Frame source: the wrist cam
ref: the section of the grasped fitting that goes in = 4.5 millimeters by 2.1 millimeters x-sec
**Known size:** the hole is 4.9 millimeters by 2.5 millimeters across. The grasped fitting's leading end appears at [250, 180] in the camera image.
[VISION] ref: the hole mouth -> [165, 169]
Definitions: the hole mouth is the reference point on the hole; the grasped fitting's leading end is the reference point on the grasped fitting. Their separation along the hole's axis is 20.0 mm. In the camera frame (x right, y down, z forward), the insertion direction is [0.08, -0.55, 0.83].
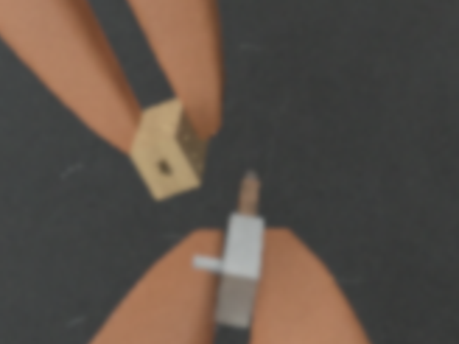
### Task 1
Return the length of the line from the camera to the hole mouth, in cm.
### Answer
20.8 cm
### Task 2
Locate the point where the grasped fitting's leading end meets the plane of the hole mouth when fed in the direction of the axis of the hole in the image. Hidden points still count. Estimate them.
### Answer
[254, 136]
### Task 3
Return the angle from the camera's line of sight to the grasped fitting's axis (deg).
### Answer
31
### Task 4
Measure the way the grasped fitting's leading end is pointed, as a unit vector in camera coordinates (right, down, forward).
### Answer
[0.08, -0.52, 0.85]
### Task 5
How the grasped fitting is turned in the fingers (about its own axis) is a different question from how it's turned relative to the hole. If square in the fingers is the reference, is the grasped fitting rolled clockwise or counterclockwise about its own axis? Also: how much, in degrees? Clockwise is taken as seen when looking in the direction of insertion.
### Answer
Hard to tell from this view: probably between 28 degrees clockwise and 16 degrees counterclockwise. I'd look again from closer, or from another side.
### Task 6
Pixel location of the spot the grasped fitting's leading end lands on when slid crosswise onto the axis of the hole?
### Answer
[153, 213]
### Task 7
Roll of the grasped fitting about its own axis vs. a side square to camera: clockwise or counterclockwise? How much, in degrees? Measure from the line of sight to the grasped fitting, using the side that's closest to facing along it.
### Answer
Unclear from this view: somewhere between 37 degrees clockwise and 7 degrees counterclockwise. I'd look again from closer, or from another side.
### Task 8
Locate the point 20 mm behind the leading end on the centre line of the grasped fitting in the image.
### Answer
[244, 229]
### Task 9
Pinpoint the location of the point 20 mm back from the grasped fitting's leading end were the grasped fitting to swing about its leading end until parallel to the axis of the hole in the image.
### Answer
[244, 232]
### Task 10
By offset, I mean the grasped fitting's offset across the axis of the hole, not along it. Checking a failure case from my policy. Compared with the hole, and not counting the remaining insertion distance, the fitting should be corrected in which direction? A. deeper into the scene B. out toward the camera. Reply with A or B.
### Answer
A
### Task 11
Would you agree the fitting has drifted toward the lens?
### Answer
Yes
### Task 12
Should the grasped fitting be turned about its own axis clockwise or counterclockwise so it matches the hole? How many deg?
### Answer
Hard to tell from this view: somewhere between 9 degrees counterclockwise and 54 degrees counterclockwise. I'd look again from closer, or from another side.
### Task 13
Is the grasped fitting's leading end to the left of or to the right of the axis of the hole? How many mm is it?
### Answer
20.4 mm right
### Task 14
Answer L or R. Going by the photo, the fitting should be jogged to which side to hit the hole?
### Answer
L
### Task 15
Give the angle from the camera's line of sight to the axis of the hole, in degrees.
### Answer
33
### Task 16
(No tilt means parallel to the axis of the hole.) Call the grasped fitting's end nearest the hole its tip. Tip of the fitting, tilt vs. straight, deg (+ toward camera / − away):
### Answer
-2°
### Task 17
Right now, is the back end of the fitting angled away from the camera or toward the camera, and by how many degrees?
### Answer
Toward the camera, 2 degrees
